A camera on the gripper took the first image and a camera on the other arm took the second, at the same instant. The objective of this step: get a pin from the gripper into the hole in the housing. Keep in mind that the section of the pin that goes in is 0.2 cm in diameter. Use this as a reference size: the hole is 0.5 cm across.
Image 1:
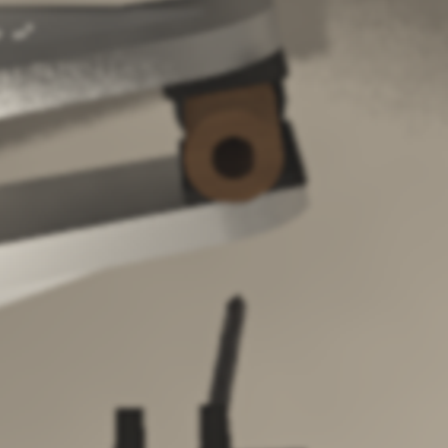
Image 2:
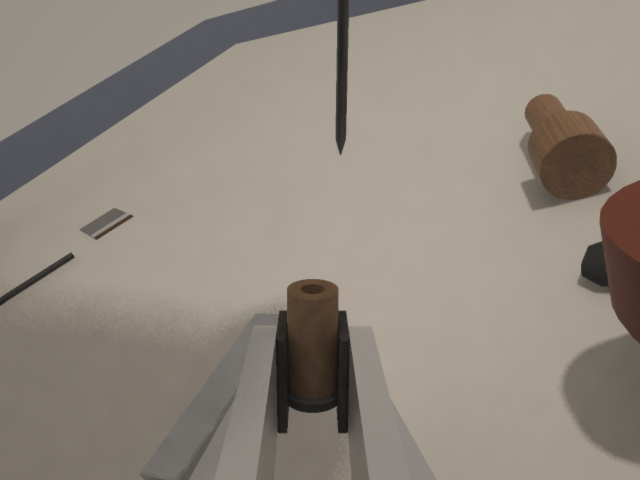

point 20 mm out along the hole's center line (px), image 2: x=312, y=193
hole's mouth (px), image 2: x=312, y=288
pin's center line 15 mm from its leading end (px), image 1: x=227, y=357
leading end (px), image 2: x=340, y=154
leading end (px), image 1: x=238, y=295
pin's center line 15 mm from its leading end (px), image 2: x=342, y=72
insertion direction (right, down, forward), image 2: [0.00, 0.94, 0.34]
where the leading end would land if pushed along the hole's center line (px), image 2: x=338, y=290
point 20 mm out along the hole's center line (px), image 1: x=237, y=217
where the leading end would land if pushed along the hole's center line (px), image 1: x=232, y=204
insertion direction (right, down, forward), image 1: [0.00, -0.33, 0.94]
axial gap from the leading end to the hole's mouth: 27.8 mm
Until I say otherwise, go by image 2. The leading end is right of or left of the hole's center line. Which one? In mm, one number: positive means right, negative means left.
5.2
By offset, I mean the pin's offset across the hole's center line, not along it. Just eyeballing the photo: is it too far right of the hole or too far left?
It's too far right.
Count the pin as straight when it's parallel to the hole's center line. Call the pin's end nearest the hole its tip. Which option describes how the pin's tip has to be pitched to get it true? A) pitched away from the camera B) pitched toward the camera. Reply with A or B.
B
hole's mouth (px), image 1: x=233, y=158
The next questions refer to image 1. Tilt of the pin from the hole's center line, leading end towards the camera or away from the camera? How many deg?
1° towards
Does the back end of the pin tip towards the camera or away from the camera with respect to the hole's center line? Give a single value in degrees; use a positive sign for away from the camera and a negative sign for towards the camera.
1
